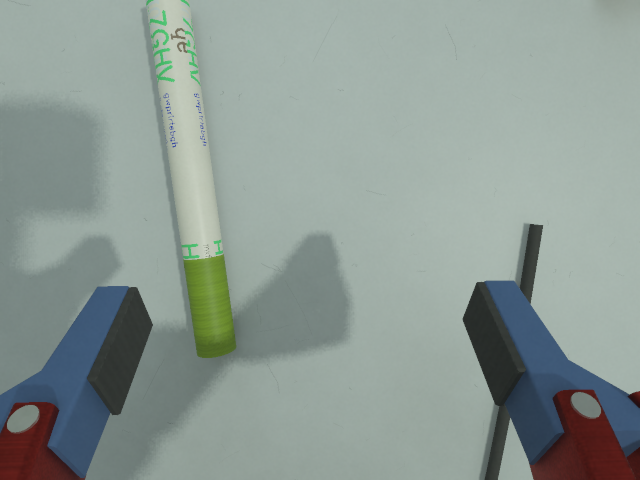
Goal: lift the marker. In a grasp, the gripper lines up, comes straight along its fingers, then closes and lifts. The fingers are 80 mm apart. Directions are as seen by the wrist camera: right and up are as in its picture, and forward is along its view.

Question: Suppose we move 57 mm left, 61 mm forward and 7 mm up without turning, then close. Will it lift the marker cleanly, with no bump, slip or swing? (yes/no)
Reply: yes
